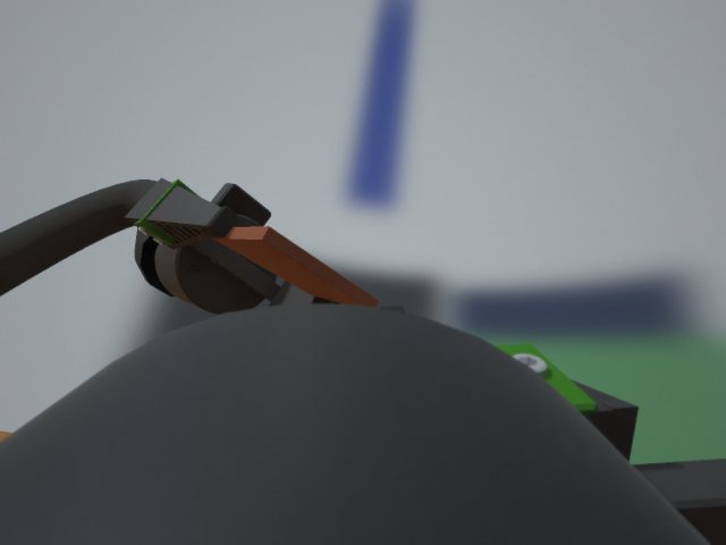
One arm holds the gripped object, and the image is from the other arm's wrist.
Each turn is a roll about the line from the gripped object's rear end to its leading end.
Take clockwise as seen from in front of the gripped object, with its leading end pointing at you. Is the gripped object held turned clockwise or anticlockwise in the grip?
Anticlockwise
